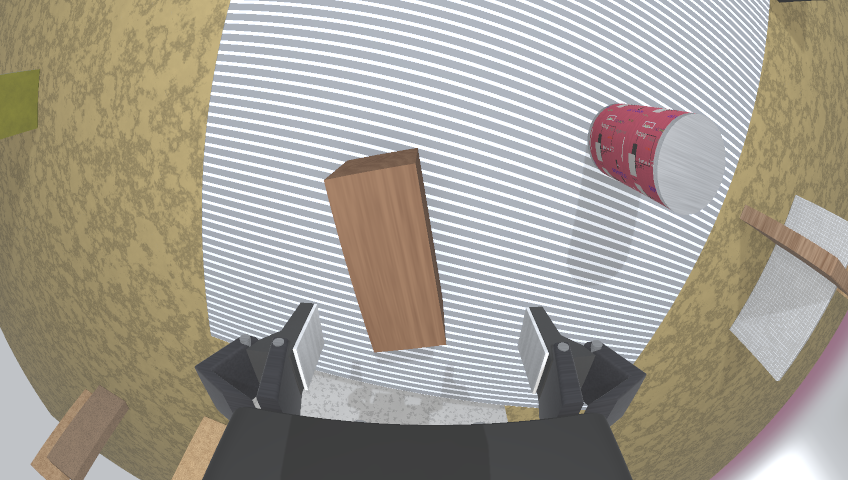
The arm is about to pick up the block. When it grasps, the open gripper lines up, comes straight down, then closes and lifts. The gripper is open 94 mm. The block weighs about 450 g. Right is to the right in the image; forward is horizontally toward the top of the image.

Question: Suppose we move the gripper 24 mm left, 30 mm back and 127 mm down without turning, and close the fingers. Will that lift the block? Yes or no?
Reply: Yes
